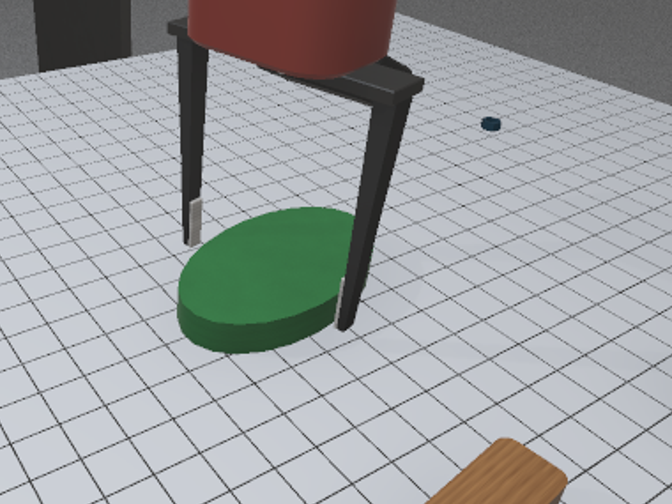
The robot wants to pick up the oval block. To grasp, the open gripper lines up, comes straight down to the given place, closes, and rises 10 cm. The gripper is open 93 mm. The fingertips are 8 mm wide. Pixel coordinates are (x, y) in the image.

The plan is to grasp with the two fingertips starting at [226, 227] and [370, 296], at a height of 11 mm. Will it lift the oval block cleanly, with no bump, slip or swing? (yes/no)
yes
